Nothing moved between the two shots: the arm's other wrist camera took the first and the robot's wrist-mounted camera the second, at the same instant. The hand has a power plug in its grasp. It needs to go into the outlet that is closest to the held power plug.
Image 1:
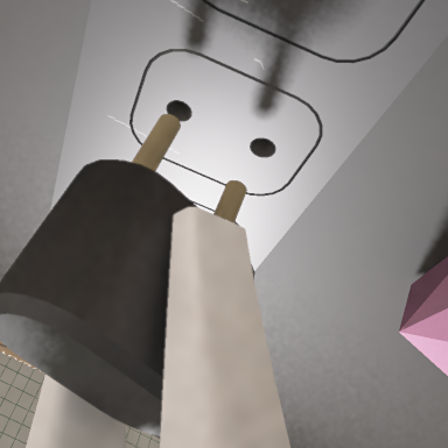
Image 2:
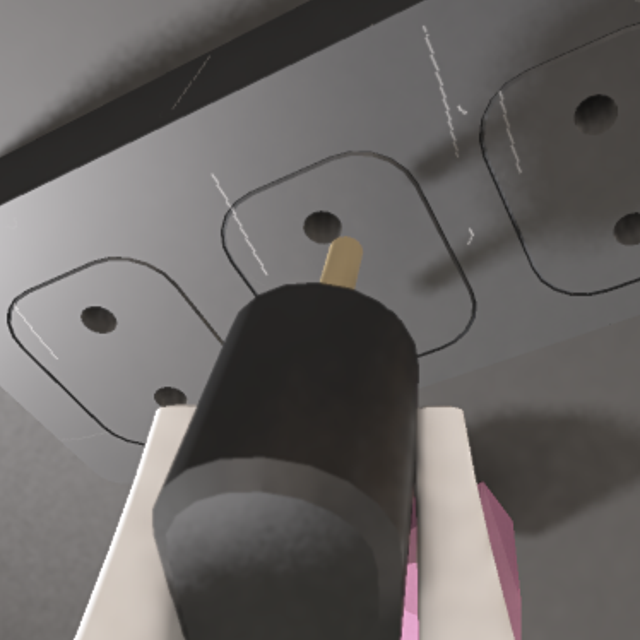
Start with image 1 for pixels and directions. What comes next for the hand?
Swing the power plug's tail end 5° right and 3° toward the camera, pivoting on its tip. Twist it 25° counterclockwise, as seen from its tail end. Shift the power plug 1.3 mm right and 0.6 mm away from the camera. Then slide it straight in.
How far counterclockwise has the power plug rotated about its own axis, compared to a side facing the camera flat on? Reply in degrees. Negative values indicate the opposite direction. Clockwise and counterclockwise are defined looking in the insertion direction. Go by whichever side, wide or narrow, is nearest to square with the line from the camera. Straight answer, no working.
-26
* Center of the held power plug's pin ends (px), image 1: (205, 154)
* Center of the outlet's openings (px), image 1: (221, 129)
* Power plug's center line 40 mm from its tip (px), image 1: (113, 339)
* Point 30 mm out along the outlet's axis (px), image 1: (181, 241)
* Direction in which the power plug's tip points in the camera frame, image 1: [0.33, -0.68, 0.66]
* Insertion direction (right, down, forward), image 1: [0.25, -0.67, 0.70]
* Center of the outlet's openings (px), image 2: (353, 276)
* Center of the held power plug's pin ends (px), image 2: (349, 307)
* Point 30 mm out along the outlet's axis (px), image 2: (342, 426)
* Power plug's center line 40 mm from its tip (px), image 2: (292, 552)
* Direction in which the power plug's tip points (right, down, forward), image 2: [0.09, -0.58, 0.81]
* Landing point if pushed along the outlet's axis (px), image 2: (351, 269)
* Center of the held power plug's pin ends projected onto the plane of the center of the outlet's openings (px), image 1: (216, 125)
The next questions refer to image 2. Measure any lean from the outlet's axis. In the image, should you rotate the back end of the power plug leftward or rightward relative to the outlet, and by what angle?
Rightward, 5°
